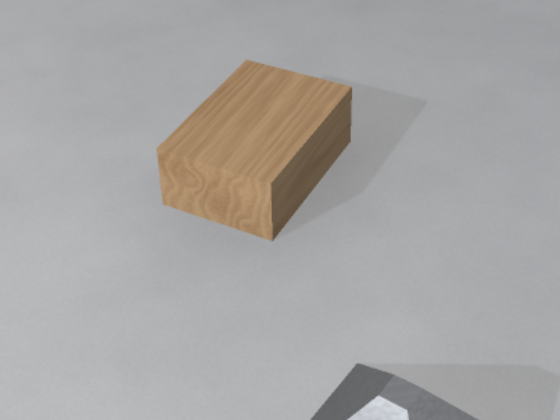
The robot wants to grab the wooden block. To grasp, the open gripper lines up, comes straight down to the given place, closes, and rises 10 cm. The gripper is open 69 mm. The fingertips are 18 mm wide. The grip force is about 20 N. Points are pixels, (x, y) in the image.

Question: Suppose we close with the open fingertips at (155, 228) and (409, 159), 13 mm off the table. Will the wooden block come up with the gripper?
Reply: No.
